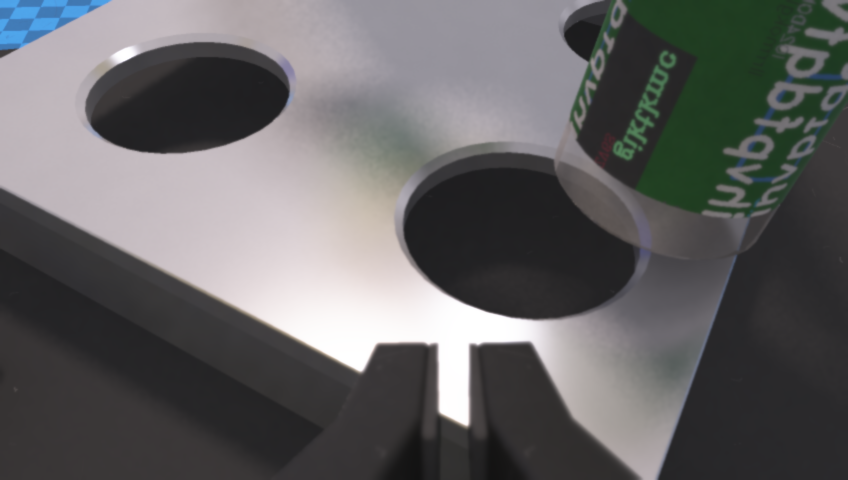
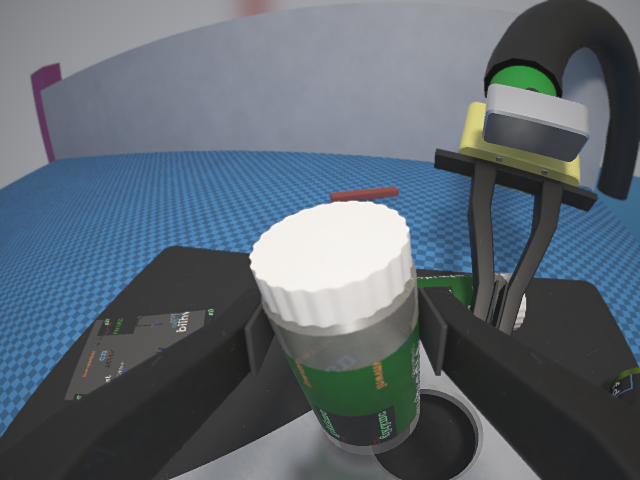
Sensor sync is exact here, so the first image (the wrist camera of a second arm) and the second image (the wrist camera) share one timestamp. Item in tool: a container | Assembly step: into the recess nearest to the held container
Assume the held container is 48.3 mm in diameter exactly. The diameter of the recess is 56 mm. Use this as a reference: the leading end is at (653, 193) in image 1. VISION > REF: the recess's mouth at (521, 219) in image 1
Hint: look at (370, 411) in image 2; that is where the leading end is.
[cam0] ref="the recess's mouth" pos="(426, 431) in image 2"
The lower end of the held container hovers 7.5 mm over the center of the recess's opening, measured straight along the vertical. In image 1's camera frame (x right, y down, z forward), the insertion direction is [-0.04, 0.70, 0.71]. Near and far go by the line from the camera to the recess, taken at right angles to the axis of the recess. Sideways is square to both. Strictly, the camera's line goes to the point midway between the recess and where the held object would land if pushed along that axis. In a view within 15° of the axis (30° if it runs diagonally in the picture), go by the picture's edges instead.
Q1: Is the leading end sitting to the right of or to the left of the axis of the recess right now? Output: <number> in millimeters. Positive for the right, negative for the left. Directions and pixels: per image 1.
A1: 27
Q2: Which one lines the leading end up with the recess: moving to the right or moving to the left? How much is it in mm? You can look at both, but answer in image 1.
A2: Left, 27 mm
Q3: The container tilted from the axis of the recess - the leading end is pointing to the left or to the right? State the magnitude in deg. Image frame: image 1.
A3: Left, 7°
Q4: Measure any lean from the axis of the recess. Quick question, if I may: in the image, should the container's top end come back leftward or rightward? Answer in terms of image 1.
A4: It should come back 7° leftward.
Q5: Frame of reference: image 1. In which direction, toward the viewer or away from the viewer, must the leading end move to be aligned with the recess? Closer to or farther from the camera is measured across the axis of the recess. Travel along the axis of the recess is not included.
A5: Toward
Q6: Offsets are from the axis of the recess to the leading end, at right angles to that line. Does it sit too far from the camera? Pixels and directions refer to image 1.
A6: Yes.
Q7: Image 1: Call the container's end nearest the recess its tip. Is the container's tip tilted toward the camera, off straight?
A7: Yes.
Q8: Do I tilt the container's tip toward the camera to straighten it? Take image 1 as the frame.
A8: No.
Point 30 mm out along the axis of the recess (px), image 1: (541, 114)
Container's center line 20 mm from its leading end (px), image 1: (690, 119)
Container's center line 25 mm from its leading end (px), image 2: (363, 385)
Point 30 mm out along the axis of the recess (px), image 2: (439, 401)
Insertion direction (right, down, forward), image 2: [0.03, 0.85, 0.52]
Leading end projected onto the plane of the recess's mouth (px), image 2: (369, 418)
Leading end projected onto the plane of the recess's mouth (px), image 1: (644, 217)
